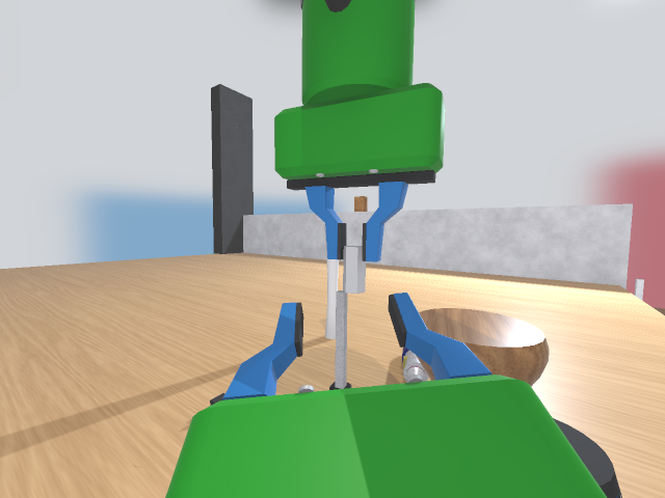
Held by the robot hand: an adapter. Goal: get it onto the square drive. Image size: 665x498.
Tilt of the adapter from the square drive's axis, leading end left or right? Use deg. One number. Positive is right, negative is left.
0

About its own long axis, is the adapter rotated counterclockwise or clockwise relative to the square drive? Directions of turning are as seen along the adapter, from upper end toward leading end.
Clockwise

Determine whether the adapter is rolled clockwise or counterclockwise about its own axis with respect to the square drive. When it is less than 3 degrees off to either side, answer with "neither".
Clockwise

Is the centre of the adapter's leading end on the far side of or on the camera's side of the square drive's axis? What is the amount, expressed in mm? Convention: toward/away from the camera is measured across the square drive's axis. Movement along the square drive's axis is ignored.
Unclear from this view: probably between 17.0 mm to the camera's side and 3.0 mm to the camera's side. A closer look or another angle would help.

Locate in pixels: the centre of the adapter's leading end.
(353, 291)

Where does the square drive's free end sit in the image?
(341, 291)

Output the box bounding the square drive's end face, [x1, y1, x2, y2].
[335, 290, 347, 292]

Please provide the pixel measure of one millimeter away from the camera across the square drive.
0.3

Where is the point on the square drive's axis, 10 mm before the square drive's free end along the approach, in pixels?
(342, 277)

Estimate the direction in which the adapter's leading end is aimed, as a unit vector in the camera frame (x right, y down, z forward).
[-0.01, 1.00, 0.07]

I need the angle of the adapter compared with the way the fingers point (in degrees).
0 degrees

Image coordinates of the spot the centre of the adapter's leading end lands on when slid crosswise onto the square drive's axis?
(341, 288)

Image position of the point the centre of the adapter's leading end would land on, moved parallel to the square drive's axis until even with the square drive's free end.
(353, 294)

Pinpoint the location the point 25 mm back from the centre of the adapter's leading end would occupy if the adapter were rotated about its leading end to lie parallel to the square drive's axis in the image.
(354, 253)

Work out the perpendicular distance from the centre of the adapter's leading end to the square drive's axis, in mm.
11.3 mm
